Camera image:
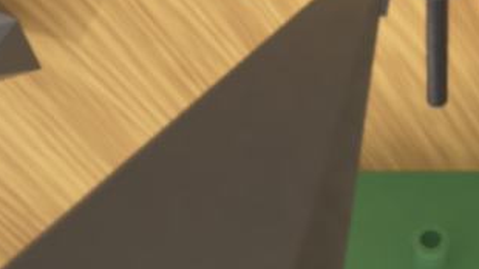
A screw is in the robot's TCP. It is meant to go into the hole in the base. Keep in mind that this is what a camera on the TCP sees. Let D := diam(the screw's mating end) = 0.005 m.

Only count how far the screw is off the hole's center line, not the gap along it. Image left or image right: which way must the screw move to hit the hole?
Image left

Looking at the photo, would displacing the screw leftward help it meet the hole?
Yes
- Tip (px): (437, 100)
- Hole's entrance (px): (430, 238)
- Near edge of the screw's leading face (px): (437, 109)

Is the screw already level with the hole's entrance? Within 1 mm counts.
No
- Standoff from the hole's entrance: 49.5 mm
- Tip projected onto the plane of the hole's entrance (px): (437, 238)
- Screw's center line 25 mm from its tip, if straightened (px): (437, 15)
